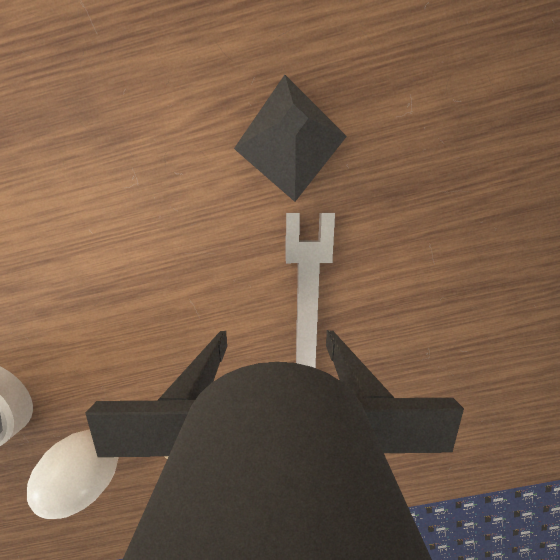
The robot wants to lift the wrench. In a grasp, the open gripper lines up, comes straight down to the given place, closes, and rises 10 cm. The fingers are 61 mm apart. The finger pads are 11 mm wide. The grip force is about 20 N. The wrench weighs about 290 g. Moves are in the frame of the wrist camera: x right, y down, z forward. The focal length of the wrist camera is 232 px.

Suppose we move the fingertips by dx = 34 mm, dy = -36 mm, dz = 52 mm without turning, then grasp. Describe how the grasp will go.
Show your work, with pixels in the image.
Open fingertips: [282, 280] and [354, 279]
Their height above the table: 3 mm
Way in: clear.
The fingers overlap it by 6 mm from their tips.
Width at the pads: 17 mm
Once gripped, the pads press on it head-on.
Weight: about 290 g
Center of mass: [306, 320], 37 mm horizontally from the middle of where it's gripped
The pads can hold that.
Answer: It's held firmly, and lifts cleanly.

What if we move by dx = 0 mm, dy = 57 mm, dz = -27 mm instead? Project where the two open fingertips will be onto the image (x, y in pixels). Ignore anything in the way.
[214, 466] and [336, 465]

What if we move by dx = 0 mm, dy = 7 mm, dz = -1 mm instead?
[226, 349] and [326, 349]

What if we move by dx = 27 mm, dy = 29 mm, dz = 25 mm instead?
[272, 370] and [357, 369]

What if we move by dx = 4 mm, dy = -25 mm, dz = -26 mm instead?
[222, 302] and [343, 301]

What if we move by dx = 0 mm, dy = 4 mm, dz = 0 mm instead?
[226, 345] and [326, 344]

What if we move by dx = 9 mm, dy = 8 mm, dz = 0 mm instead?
[242, 351] and [341, 351]
